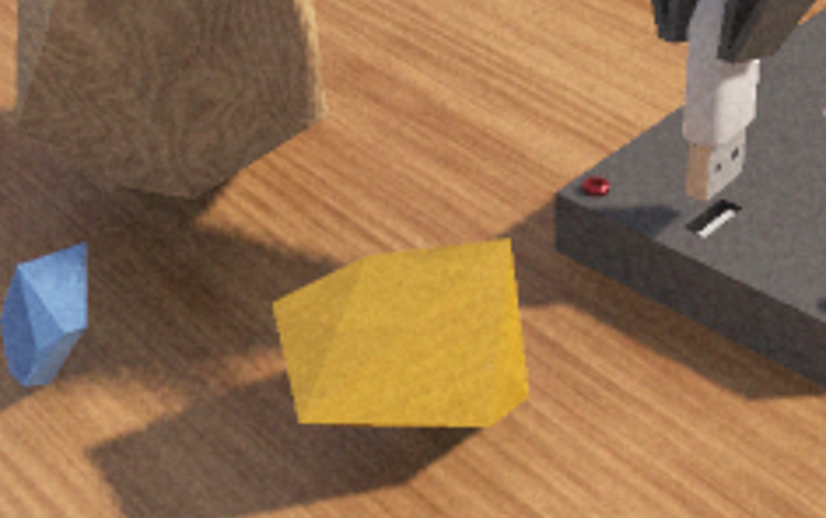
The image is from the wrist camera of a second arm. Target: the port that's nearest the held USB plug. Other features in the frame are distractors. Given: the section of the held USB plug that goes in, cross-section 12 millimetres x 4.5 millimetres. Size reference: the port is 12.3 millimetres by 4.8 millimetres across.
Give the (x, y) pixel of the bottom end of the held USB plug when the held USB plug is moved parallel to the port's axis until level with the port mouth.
[709, 220]

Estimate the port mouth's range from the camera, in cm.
26.5 cm

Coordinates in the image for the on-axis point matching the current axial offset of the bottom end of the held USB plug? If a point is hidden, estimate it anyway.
[717, 180]

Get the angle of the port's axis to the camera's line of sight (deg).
55 degrees

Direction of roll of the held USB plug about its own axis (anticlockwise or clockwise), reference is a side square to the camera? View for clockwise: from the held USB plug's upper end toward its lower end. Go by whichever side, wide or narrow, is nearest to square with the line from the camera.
clockwise

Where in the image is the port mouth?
[713, 217]

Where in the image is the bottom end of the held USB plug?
[714, 183]

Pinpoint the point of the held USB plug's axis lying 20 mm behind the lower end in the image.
[721, 86]

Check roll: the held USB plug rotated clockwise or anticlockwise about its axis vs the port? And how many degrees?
anticlockwise, 2 degrees

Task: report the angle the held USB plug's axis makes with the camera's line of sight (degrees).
55 degrees

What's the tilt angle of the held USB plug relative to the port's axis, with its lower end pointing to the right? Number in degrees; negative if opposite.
2
